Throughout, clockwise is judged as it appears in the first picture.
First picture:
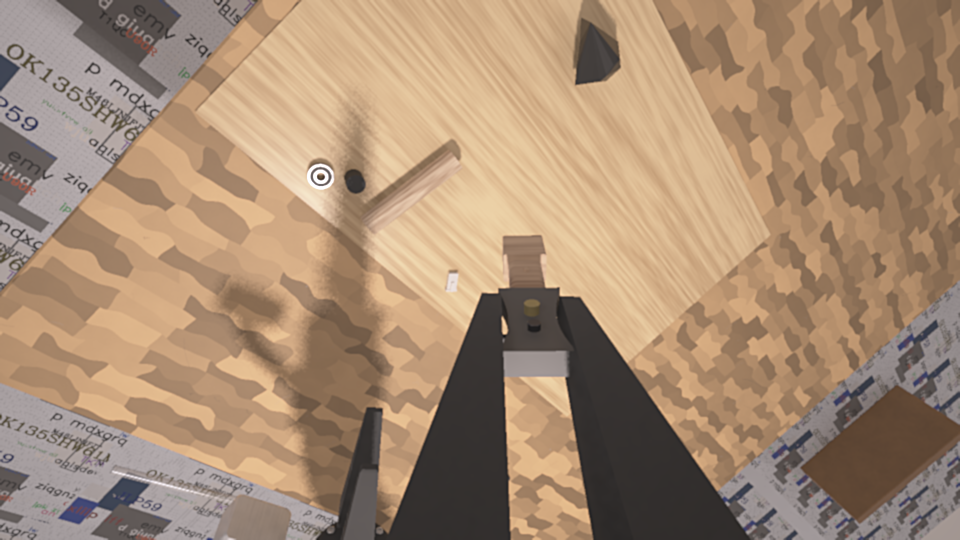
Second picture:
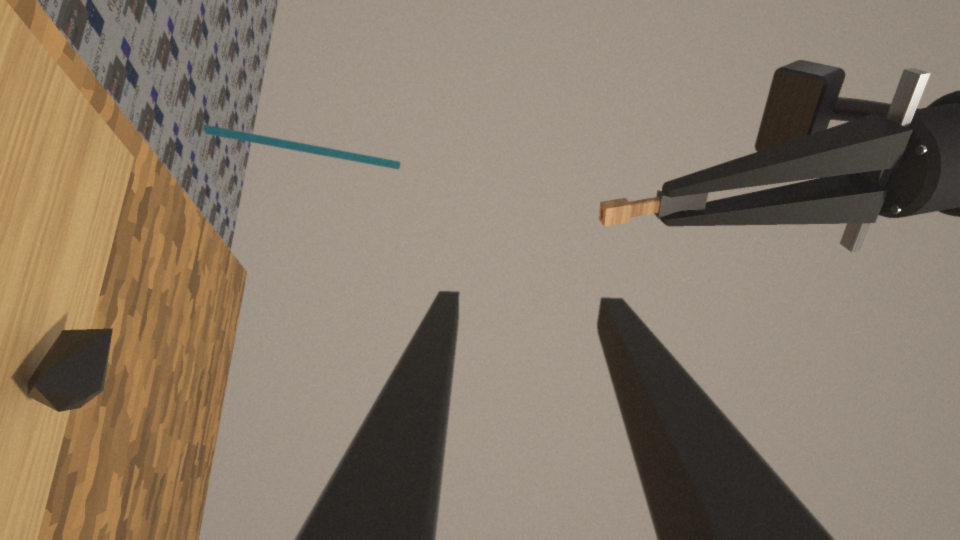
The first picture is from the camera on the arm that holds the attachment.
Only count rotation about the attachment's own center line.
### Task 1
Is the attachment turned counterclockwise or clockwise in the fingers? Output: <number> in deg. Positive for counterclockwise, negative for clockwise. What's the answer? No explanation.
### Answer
3
